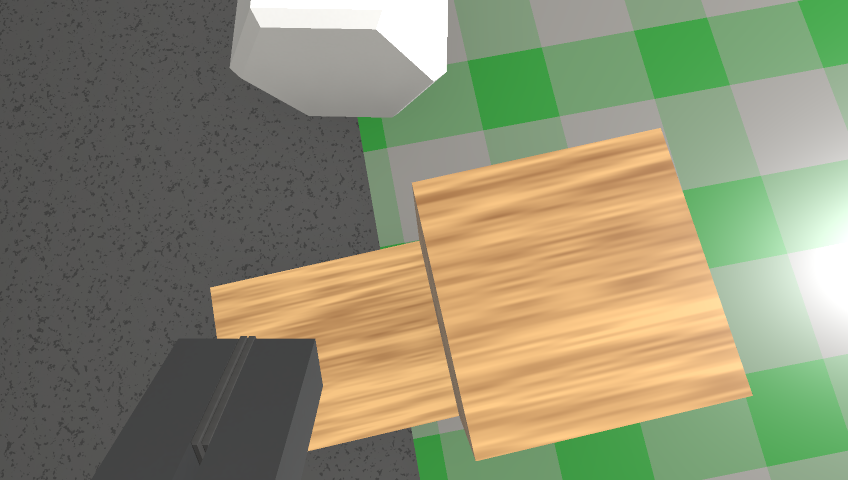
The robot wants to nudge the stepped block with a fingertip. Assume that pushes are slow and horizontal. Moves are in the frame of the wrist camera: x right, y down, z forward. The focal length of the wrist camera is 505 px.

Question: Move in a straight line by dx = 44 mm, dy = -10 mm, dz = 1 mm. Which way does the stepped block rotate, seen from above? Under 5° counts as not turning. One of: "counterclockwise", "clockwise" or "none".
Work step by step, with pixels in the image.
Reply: The push goes from [254, 359] to [482, 305].
In the image, it goes mostly right.
The center of mass is at [495, 309]. Projected to the push's height, it's at [514, 300].
The push's line passes through the center of mass.
Pushing right, through the center of mass, slides it with almost no turn.
Answer: none

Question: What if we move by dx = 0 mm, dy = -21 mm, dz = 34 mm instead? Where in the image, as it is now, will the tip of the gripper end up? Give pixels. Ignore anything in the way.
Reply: [298, 246]

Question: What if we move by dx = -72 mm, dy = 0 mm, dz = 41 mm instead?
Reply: [41, 323]

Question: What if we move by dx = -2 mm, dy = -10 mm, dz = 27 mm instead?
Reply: [283, 292]
